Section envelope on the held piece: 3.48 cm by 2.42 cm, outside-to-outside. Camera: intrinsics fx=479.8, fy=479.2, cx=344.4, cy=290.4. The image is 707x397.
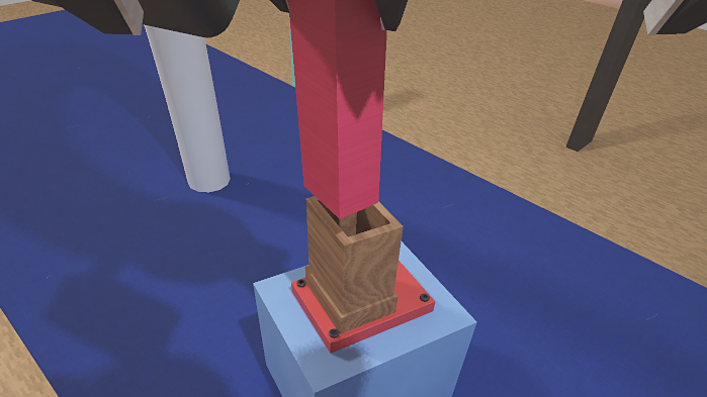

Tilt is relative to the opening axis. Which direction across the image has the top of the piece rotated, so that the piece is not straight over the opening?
Left

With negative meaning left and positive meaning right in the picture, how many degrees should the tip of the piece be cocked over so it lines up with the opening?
-2°

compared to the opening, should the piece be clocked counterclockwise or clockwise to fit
clockwise

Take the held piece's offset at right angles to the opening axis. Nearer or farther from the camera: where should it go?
farther

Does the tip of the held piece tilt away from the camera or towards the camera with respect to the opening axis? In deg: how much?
1 degree away

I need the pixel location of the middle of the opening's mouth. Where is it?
(353, 211)

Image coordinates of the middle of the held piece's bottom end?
(340, 195)

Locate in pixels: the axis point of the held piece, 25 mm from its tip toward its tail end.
(339, 153)

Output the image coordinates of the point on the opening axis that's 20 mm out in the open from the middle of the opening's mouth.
(354, 181)

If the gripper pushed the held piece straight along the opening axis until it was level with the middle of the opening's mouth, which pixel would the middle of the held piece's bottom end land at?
(339, 224)

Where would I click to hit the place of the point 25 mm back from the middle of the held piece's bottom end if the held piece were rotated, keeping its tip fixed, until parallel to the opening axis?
(341, 153)
